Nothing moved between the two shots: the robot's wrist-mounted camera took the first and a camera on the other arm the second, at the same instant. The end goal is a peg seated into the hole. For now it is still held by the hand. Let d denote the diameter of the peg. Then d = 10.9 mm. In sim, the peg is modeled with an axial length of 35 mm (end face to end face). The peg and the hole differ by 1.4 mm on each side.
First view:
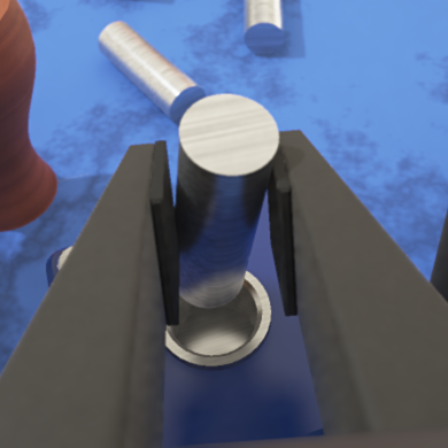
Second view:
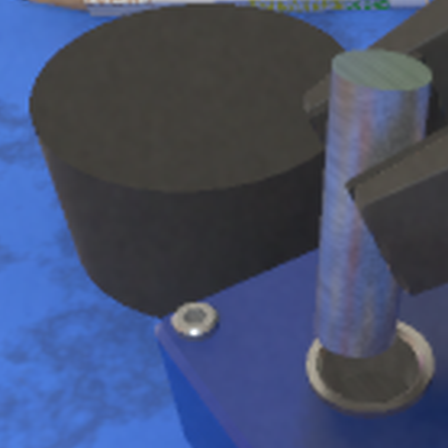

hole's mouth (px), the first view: [212, 310]
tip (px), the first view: [207, 272]
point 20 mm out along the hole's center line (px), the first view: [202, 230]
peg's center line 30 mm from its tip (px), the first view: [224, 160]
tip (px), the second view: [355, 331]
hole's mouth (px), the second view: [370, 362]
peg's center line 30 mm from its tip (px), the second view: [377, 116]
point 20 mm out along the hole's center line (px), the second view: [368, 254]
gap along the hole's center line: 7.0 mm
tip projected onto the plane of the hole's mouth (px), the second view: [356, 366]
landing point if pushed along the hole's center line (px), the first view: [210, 298]

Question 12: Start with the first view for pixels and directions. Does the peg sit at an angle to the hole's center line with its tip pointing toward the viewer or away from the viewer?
away

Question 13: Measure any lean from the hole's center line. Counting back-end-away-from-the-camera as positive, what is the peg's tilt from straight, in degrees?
-10 degrees

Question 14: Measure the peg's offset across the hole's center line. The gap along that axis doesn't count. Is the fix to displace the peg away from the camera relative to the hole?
No

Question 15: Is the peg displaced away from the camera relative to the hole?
Yes

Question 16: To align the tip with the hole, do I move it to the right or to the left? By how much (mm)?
0.0 mm

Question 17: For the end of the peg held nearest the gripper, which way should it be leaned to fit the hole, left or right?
left

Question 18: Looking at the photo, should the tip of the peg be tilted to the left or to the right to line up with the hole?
To the right.
